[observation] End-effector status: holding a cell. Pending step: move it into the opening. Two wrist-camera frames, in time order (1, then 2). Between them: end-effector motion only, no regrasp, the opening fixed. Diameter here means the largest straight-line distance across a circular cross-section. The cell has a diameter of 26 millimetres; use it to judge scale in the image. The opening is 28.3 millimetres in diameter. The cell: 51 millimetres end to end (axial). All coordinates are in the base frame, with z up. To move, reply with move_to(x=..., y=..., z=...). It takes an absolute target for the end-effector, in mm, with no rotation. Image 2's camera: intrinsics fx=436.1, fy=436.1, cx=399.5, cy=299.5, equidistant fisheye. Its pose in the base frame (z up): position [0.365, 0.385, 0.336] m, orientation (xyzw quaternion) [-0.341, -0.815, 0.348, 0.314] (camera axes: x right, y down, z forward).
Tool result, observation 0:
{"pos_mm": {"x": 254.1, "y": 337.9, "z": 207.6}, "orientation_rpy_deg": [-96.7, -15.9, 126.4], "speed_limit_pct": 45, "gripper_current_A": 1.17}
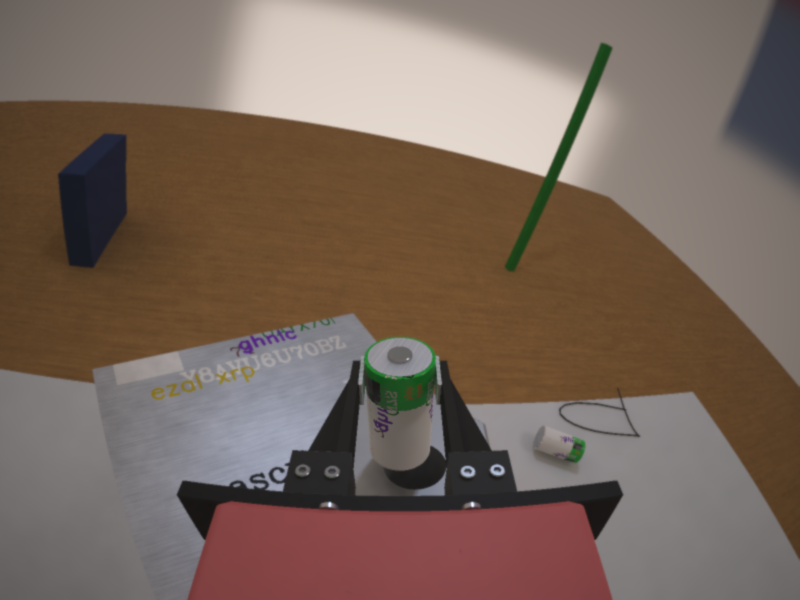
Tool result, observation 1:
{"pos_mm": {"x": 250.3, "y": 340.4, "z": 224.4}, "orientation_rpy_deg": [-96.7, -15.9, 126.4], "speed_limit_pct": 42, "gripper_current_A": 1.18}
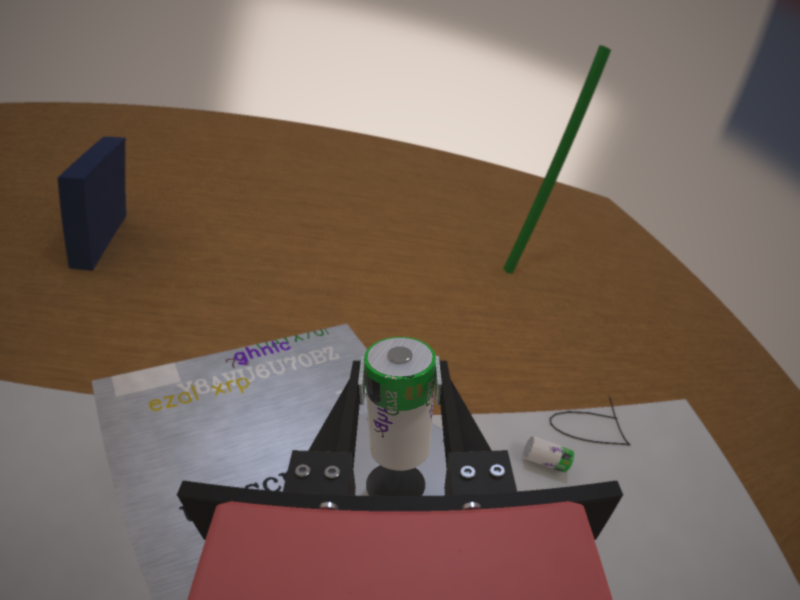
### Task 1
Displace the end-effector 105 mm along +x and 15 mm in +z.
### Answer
move_to(x=355.3, y=340.4, z=239.4)

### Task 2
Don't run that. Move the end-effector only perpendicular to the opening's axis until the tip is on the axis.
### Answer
move_to(x=251.8, y=339.1, z=223.9)
